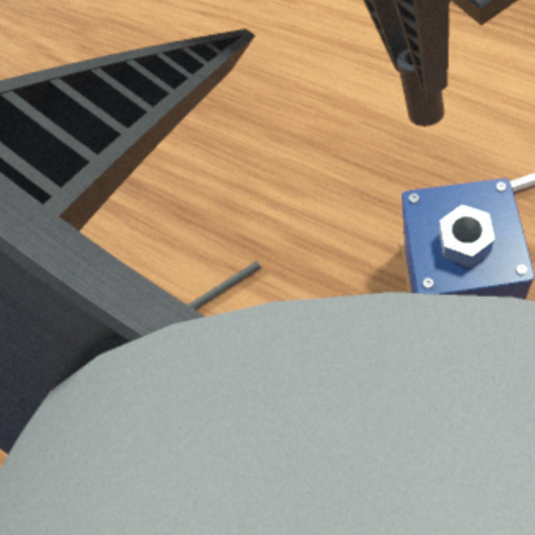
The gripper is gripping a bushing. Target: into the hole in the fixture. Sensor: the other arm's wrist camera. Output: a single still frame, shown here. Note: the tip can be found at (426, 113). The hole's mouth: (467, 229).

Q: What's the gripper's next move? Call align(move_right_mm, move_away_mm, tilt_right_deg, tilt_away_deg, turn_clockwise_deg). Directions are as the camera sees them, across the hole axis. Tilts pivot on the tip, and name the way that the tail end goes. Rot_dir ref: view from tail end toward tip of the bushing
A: align(18.8, -11.2, 8, -5, 0)
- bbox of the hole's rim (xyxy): [451, 215, 483, 244]
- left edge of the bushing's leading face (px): (408, 113)
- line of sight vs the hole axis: 29 deg
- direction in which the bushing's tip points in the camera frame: [0.14, 0.60, 0.79]
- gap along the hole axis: 64.1 mm
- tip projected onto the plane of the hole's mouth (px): (425, 204)
